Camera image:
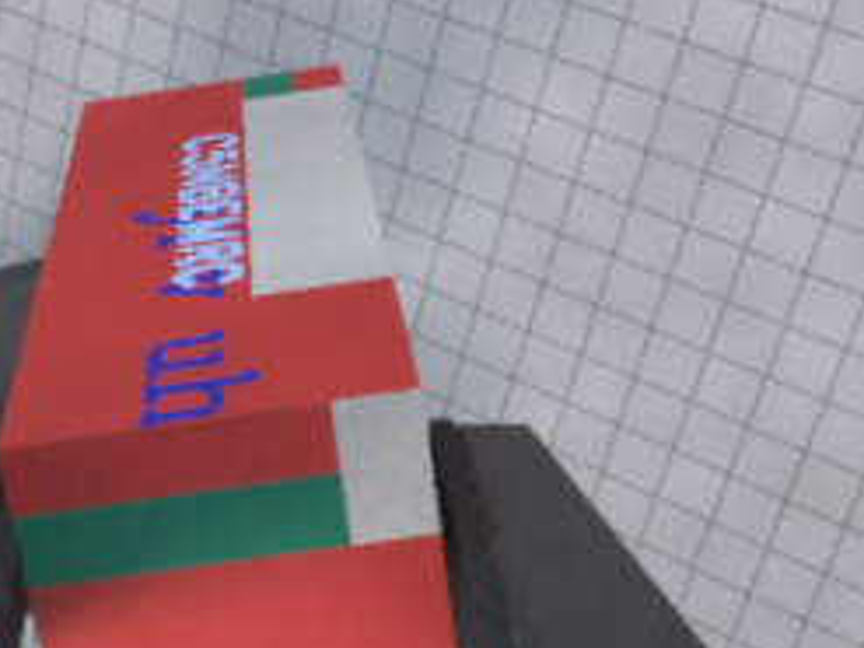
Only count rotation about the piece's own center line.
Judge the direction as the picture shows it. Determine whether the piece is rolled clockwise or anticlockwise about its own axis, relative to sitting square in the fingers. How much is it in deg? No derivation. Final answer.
anticlockwise, 9°
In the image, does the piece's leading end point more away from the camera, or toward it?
away
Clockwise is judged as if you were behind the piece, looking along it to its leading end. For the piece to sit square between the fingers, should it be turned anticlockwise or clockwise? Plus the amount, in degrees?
clockwise, 9°
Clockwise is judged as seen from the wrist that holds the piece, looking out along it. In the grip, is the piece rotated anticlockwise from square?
yes
